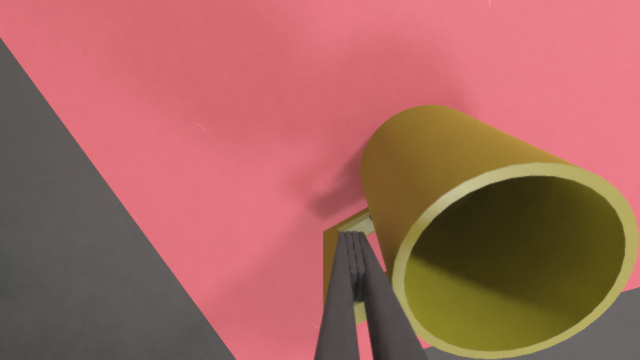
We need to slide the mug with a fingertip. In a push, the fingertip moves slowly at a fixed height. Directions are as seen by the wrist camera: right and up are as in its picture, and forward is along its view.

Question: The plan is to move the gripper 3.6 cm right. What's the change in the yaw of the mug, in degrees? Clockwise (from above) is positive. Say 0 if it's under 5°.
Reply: 0

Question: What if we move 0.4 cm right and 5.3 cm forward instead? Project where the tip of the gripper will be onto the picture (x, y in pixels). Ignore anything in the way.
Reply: (347, 224)

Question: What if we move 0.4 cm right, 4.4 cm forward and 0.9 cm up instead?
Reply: (351, 209)

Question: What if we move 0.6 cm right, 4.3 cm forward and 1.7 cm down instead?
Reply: (353, 261)

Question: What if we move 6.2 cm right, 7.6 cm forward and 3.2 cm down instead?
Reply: (442, 271)

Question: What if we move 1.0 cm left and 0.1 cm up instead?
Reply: (322, 242)

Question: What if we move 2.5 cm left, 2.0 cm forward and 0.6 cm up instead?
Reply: (287, 220)

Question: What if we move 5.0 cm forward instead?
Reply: (341, 225)

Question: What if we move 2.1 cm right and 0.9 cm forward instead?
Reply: (401, 239)
